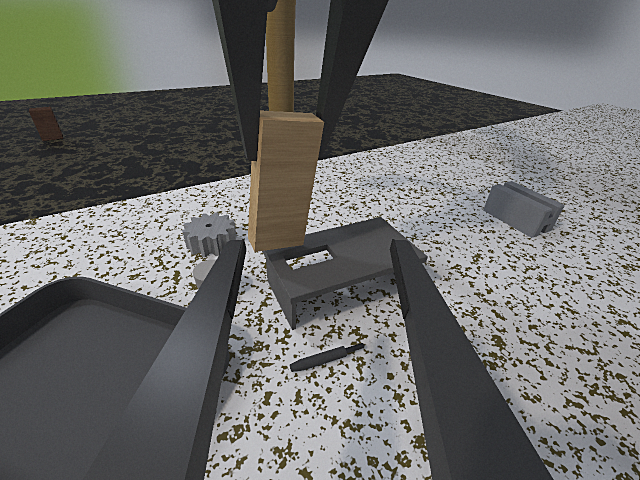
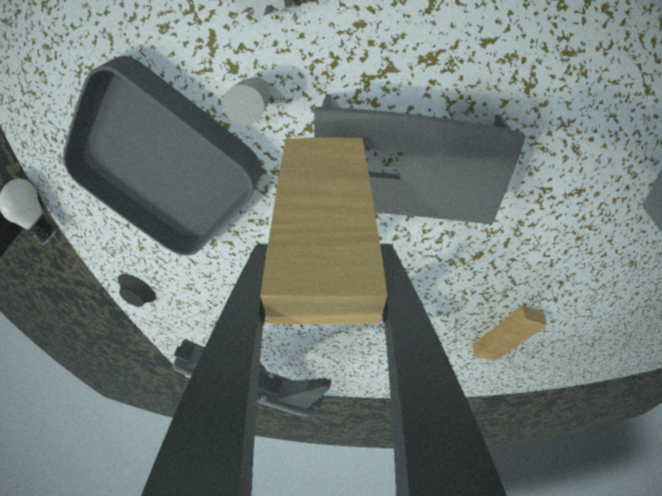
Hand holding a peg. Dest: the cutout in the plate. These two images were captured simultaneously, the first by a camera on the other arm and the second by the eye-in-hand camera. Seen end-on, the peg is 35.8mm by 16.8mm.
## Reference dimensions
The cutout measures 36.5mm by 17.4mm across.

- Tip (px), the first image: (275, 241)
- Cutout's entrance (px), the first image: (310, 256)
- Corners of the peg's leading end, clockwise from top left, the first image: (247, 237), (294, 232), (303, 245), (254, 252)
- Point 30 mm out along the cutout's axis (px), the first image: (311, 221)
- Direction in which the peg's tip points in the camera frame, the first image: [-0.16, 0.81, 0.57]
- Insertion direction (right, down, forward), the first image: [-0.04, 0.81, 0.58]
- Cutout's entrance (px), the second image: (368, 163)
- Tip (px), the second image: (323, 152)
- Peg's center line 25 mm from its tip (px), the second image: (323, 183)
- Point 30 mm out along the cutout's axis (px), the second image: (367, 196)
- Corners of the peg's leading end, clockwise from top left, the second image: (285, 138), (362, 138), (359, 167), (287, 167)
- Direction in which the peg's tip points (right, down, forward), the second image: [0.00, -0.75, 0.67]
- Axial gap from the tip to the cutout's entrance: 12 mm
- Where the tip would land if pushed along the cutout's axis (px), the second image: (326, 141)
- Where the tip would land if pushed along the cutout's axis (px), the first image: (276, 254)
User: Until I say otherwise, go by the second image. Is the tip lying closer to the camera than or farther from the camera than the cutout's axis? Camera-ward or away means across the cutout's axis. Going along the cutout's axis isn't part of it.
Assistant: Closer
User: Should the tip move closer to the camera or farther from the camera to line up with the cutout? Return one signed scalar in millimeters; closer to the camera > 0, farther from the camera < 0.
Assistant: -10
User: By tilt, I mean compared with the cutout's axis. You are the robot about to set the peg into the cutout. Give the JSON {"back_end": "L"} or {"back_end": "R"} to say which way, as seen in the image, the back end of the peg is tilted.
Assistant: {"back_end": "R"}
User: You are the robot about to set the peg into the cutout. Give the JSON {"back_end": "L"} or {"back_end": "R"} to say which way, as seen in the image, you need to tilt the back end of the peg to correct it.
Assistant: {"back_end": "L"}
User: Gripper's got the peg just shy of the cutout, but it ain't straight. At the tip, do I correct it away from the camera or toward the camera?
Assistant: Away
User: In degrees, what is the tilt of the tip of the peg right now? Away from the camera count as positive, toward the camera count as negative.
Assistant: -2.3°
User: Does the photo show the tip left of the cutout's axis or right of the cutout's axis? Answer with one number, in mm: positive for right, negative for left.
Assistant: -23
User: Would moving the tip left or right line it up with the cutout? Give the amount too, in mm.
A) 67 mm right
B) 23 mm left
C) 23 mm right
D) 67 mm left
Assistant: C
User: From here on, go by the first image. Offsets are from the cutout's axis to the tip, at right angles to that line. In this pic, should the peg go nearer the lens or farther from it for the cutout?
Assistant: Nearer
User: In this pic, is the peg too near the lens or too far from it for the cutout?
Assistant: Too far
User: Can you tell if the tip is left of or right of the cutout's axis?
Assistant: Left
